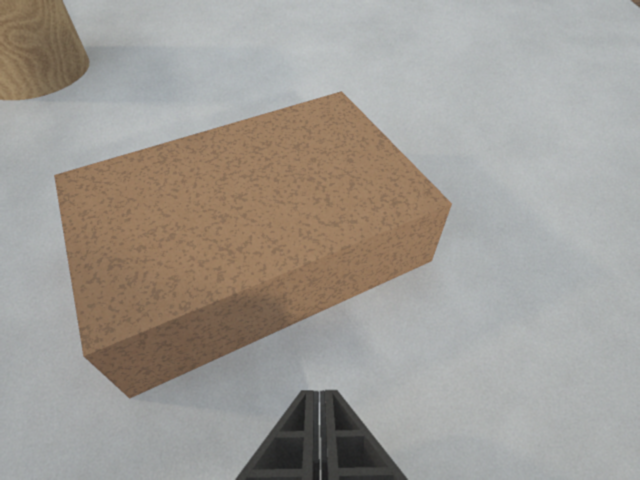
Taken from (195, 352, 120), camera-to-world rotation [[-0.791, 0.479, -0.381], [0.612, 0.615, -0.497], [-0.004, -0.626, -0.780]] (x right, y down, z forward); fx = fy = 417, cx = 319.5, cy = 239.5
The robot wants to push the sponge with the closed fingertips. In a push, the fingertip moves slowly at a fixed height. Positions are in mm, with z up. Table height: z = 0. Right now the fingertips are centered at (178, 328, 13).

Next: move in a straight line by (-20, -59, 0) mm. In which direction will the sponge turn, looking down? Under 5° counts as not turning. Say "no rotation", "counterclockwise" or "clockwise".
no rotation

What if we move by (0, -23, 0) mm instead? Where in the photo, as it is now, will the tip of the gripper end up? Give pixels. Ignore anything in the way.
(268, 350)

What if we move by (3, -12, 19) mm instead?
(272, 359)
